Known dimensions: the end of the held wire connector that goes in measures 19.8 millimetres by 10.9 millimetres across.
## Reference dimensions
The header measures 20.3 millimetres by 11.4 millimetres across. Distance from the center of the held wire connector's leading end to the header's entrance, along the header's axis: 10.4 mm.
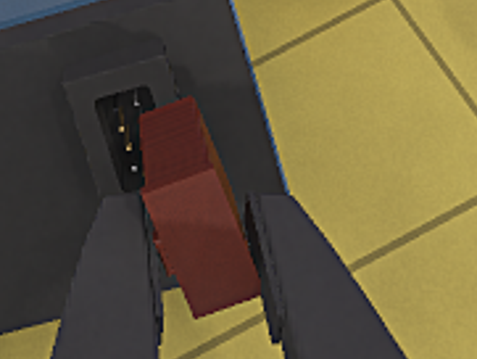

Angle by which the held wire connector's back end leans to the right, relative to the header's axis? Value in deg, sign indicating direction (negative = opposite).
0
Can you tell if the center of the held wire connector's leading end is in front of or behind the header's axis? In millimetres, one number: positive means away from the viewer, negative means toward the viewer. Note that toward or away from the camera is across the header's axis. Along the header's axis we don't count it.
-1.3
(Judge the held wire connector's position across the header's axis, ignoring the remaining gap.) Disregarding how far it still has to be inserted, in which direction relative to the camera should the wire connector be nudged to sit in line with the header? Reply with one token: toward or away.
away
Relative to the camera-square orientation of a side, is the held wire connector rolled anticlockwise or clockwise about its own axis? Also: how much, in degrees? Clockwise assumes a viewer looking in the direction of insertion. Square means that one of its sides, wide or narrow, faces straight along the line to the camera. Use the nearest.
10 degrees anticlockwise
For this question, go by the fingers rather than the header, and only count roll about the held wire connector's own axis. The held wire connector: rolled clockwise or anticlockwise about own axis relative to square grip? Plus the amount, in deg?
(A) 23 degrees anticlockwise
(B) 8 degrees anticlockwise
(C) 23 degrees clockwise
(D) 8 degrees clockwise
A
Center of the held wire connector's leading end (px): (184, 153)
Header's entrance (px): (135, 139)
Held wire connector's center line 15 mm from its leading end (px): (194, 196)
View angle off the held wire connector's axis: 27 degrees
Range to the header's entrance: 17.1 cm
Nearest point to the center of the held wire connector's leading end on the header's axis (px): (137, 166)
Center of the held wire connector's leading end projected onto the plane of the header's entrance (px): (179, 127)
